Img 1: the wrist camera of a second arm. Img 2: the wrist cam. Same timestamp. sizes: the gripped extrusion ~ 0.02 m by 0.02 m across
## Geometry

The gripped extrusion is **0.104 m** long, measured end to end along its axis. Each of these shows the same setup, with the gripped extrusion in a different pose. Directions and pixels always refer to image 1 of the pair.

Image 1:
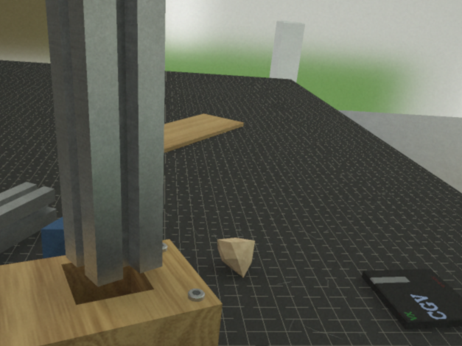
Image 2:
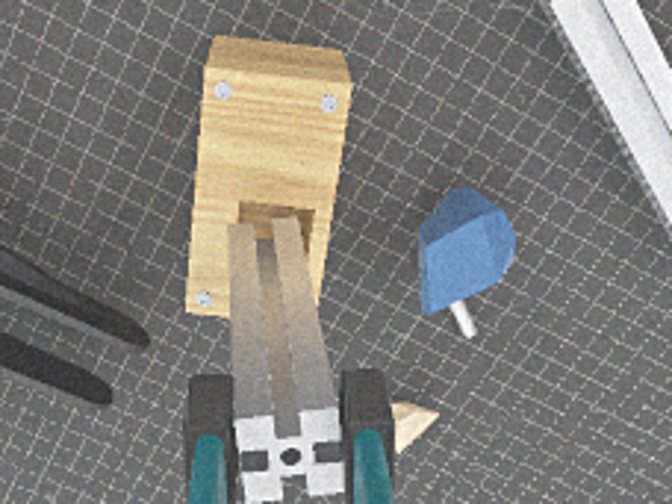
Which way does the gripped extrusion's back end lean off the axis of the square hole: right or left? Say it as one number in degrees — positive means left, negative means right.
1
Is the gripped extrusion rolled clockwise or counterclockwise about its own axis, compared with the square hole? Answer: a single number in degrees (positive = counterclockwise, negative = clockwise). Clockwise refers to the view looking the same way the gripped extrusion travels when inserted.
13
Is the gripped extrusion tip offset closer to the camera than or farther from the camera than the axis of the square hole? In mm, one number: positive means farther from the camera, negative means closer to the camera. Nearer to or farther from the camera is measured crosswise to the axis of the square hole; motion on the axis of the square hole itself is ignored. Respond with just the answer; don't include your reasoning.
-1.2
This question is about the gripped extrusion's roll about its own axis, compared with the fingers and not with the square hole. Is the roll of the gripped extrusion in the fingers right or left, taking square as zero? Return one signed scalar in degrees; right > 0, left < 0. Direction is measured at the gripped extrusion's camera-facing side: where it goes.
4
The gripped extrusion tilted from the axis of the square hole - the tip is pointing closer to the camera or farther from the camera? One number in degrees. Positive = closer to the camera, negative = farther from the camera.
3
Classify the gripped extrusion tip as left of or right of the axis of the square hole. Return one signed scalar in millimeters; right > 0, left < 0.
2.2
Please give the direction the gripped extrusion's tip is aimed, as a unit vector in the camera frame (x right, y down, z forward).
[-0.05, 0.92, 0.40]

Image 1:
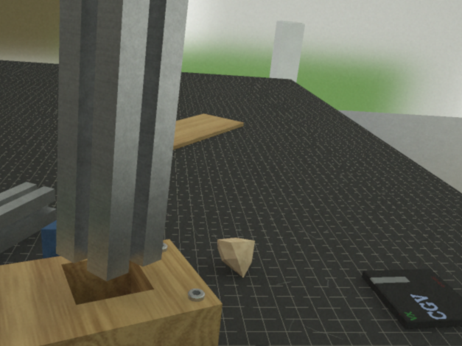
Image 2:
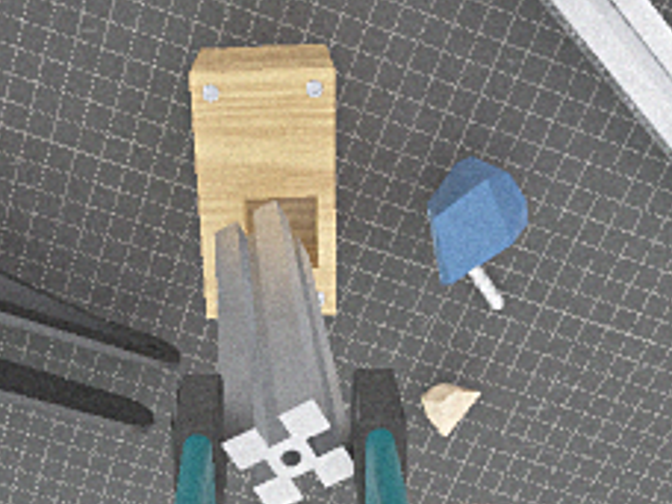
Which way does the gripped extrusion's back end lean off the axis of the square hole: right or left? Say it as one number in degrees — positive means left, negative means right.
-4
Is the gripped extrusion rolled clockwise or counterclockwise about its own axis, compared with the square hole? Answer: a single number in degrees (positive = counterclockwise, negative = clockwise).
27
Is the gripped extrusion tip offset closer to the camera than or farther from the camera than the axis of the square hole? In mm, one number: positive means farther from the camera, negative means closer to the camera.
-5.6
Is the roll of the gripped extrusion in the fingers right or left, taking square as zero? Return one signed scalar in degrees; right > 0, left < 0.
27
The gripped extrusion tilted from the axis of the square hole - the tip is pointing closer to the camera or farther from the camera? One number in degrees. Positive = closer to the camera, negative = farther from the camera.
5
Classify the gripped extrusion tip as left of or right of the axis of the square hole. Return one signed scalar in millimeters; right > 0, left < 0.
1.1
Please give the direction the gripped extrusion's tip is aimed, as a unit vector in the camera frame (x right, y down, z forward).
[-0.13, 0.93, 0.36]

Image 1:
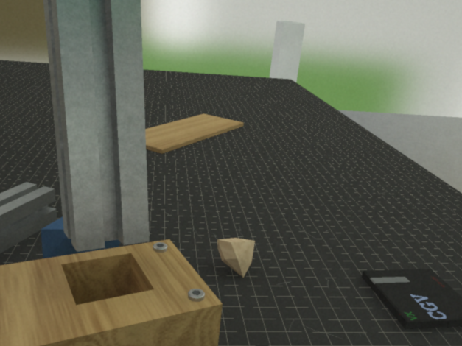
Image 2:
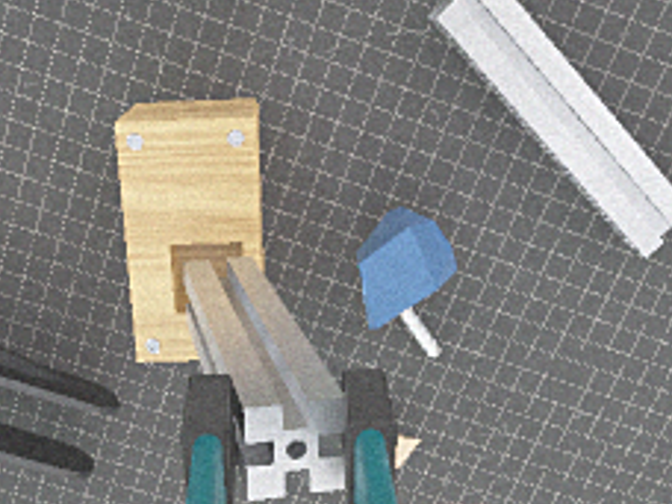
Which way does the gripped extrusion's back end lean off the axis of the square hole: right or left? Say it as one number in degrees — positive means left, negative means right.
2
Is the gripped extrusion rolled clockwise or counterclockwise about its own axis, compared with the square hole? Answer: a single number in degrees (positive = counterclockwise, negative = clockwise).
0
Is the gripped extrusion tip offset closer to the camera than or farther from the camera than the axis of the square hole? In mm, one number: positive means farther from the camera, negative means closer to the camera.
4.1
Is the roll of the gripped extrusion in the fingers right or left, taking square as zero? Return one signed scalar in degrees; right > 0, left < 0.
0
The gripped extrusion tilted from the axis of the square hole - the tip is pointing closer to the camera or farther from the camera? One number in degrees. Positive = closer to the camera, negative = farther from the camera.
11
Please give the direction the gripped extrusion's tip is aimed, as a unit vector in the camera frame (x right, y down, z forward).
[0.00, 0.96, 0.28]

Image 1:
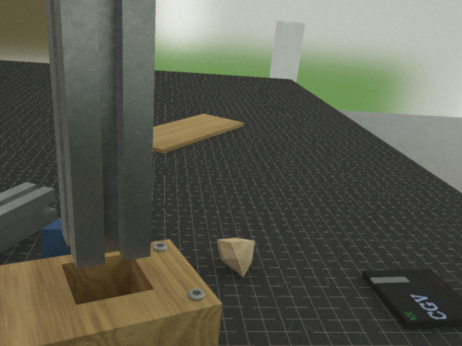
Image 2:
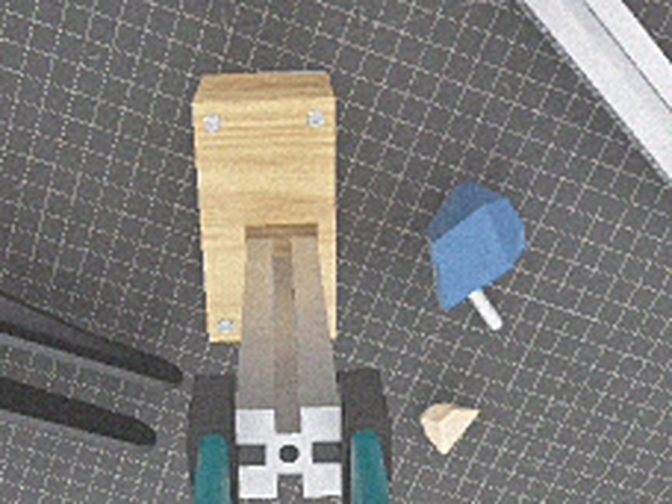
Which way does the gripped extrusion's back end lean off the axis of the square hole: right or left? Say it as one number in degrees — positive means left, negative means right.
0
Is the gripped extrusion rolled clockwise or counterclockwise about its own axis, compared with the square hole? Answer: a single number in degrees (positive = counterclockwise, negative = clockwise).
0
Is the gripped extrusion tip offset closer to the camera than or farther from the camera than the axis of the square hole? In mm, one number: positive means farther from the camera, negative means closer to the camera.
0.0
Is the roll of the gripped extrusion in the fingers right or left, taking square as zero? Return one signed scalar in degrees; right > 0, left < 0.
0
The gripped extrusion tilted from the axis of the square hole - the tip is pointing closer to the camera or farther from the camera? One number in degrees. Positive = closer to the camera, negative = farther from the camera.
0
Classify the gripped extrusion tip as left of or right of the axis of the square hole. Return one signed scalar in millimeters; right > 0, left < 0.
0.0
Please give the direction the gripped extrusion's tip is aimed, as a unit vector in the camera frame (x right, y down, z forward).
[-0.07, 0.89, 0.44]

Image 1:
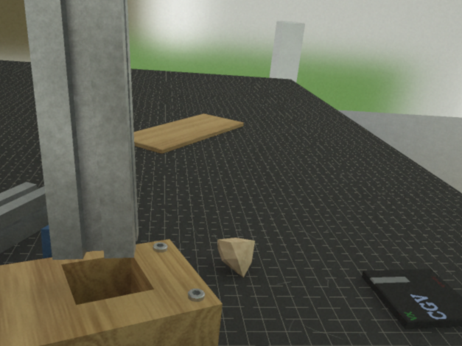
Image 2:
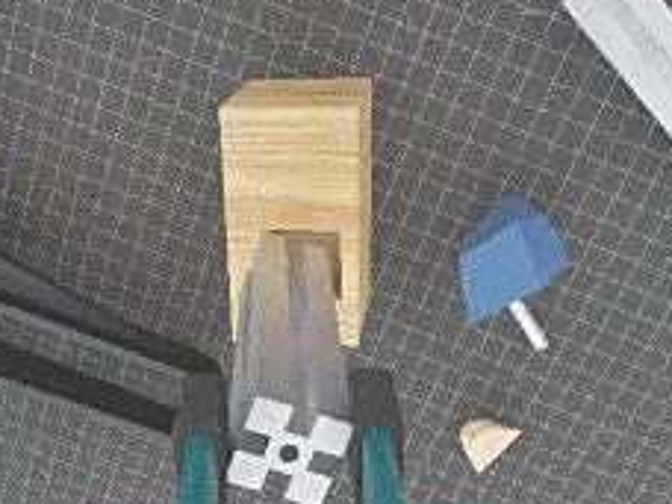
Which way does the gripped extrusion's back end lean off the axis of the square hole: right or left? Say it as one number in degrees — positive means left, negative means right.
2
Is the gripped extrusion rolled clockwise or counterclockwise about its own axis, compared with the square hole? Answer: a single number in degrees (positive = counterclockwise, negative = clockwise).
-21
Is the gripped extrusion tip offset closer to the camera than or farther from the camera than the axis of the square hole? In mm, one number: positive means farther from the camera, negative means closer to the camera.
-5.2
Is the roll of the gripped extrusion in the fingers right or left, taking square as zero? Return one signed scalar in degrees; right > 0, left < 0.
-21
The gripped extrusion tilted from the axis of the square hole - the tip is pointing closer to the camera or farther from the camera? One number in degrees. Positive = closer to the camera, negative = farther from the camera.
10
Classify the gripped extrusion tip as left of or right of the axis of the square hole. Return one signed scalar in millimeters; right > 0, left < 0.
-1.7
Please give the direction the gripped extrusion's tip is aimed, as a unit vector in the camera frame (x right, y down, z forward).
[0.00, 0.95, 0.30]
